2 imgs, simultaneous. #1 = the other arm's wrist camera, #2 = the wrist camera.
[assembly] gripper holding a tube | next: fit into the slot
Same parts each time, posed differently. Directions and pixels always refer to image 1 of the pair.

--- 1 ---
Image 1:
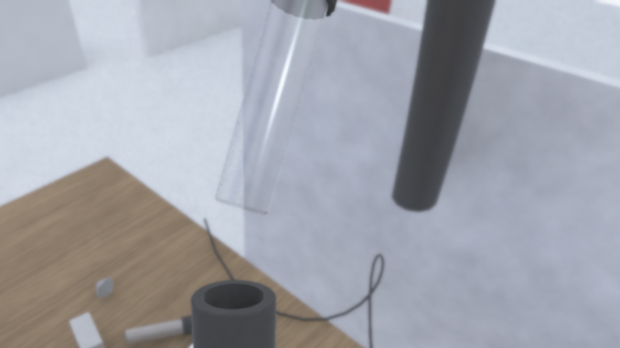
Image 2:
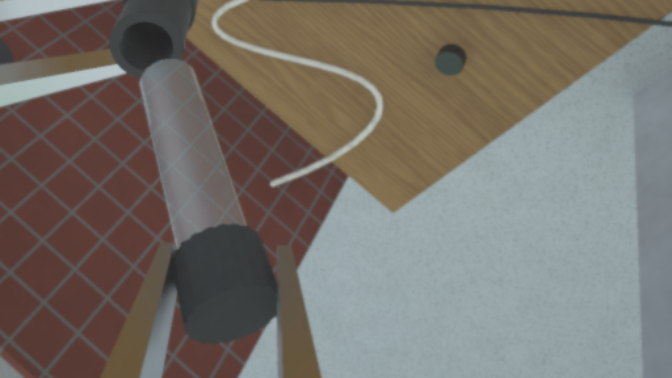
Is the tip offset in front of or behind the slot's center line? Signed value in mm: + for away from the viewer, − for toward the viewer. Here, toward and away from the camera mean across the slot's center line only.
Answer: 8
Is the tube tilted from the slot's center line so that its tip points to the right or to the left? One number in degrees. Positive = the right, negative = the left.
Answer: -17
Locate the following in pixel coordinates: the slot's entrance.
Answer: (233, 295)

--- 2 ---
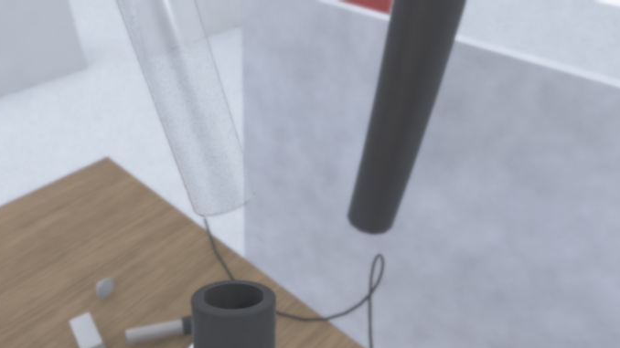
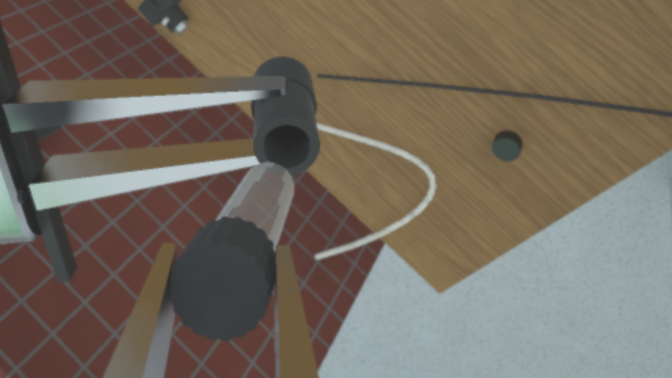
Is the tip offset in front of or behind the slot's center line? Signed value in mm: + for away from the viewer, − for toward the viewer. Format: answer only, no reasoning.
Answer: -6
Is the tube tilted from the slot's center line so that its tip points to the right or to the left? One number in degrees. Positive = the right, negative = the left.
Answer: 17
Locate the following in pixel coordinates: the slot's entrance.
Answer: (233, 295)
